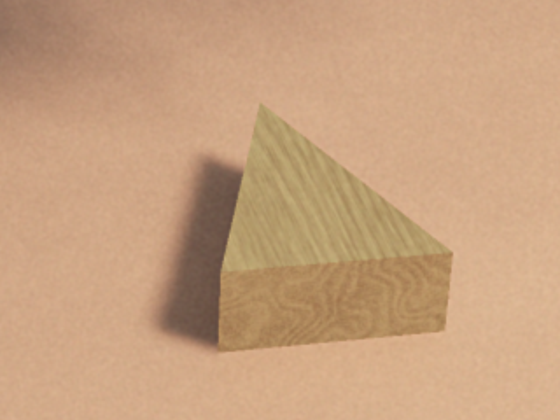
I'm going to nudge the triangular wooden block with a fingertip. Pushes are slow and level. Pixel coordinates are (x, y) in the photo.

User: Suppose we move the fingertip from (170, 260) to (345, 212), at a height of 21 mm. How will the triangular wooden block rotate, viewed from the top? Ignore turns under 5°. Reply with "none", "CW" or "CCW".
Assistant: CCW
